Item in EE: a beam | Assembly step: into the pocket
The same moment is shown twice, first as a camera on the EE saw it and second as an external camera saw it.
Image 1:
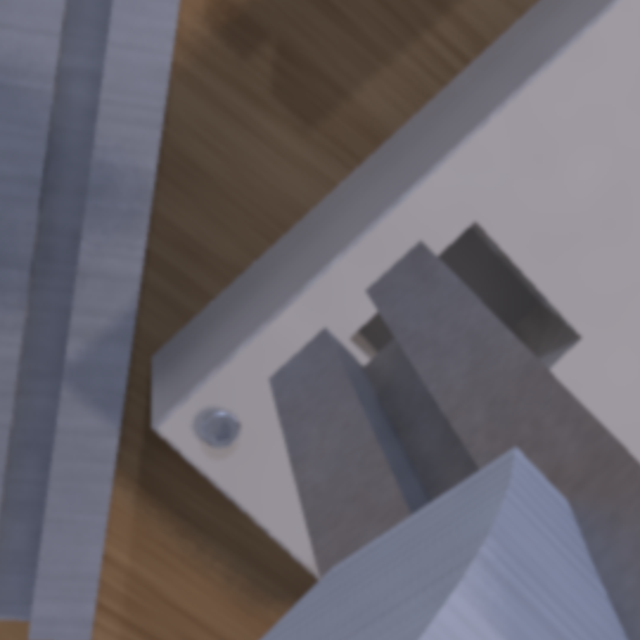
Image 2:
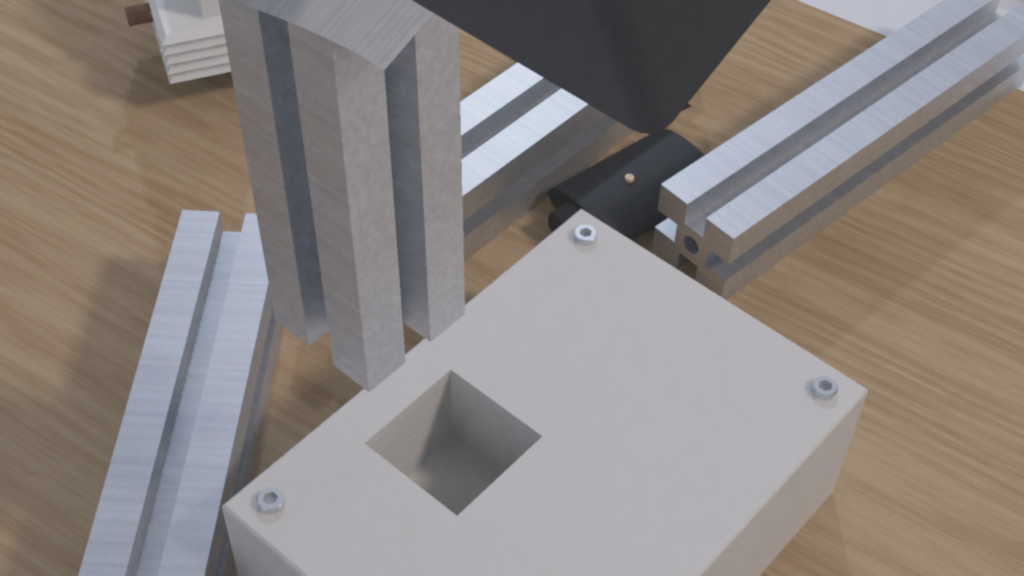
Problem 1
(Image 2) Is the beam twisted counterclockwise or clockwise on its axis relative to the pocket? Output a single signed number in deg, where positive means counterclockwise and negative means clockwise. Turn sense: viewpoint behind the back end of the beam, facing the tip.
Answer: -1
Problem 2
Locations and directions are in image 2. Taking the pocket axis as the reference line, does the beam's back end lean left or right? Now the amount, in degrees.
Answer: left, 1°
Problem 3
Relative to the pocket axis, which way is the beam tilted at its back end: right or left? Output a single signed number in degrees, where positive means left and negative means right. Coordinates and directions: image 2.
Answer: 1
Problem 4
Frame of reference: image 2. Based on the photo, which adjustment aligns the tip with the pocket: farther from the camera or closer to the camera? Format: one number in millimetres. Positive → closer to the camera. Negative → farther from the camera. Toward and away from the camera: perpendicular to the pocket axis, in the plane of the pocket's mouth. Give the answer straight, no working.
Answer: 3.3
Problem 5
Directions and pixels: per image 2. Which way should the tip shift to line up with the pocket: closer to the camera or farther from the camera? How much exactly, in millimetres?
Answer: closer, 3.3 mm
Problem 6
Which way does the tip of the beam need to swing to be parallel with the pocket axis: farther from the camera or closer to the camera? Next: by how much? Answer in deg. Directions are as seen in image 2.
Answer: 0°
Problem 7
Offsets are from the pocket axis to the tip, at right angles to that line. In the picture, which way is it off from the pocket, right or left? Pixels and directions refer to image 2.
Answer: left
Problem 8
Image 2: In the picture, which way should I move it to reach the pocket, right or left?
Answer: right
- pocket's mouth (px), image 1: (468, 338)
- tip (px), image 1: (412, 378)
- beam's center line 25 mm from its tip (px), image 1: (462, 459)
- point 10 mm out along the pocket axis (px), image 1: (487, 359)
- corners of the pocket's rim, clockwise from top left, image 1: (348, 338), (475, 220), (582, 337), (461, 452)
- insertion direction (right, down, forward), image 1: [-0.29, -0.19, 0.94]
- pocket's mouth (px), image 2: (453, 439)
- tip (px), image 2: (370, 317)
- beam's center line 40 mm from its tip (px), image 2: (350, 114)
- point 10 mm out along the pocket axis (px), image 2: (453, 403)
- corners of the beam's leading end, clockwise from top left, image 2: (275, 320), (371, 248), (465, 314), (368, 392)
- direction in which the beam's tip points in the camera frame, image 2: [-0.02, 0.66, 0.75]
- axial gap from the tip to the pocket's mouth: 28.2 mm
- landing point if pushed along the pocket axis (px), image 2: (379, 427)
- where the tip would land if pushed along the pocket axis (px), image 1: (370, 313)
